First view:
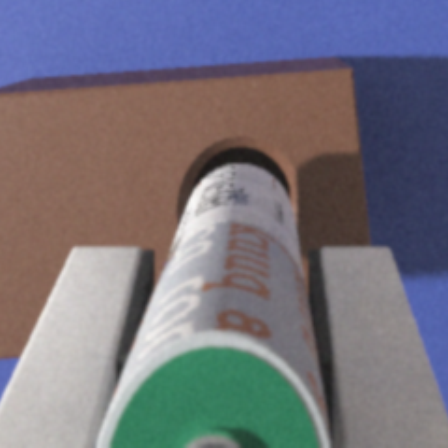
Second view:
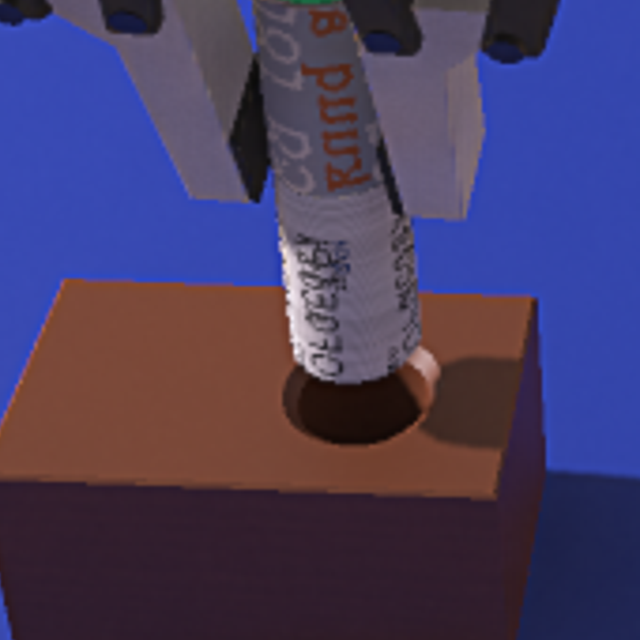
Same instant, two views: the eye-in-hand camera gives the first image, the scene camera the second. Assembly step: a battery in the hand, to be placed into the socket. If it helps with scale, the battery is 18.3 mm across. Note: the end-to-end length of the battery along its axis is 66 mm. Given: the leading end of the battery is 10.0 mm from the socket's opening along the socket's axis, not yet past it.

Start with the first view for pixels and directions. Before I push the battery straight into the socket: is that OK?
Yes. It's lined up and straight, so guide it straight in.
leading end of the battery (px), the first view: (239, 226)
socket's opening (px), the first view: (240, 208)
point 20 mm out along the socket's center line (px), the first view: (236, 244)
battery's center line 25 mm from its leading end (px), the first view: (233, 282)
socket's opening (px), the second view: (362, 388)
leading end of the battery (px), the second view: (357, 339)
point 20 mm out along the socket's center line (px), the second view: (351, 285)
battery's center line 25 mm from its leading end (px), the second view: (343, 204)
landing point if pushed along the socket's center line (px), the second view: (362, 389)
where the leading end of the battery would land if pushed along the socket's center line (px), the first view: (241, 209)
